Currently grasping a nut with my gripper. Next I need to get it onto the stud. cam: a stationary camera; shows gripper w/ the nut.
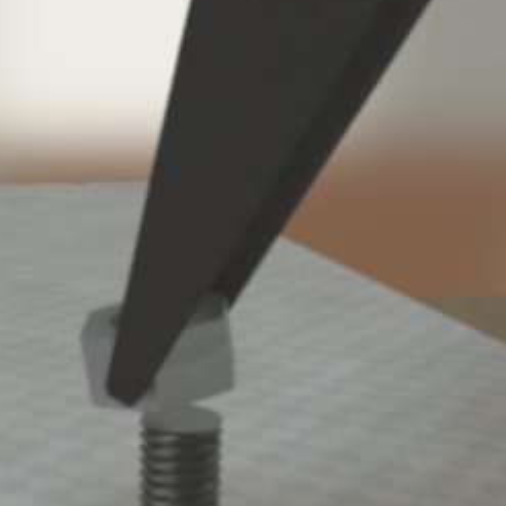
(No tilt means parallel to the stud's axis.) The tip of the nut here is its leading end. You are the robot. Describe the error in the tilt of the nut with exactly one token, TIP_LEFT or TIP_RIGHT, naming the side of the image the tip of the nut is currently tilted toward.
TIP_RIGHT
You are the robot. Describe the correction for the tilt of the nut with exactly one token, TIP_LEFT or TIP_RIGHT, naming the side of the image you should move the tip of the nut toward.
TIP_LEFT
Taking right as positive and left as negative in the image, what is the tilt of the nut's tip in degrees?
10°
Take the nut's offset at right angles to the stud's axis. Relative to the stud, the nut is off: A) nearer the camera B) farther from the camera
A
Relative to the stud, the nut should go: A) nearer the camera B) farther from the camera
B
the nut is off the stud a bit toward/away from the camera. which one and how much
toward, 4.4 mm
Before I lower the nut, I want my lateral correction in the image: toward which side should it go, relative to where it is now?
The right.
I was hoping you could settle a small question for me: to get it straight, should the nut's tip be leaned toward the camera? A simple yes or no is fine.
Yes
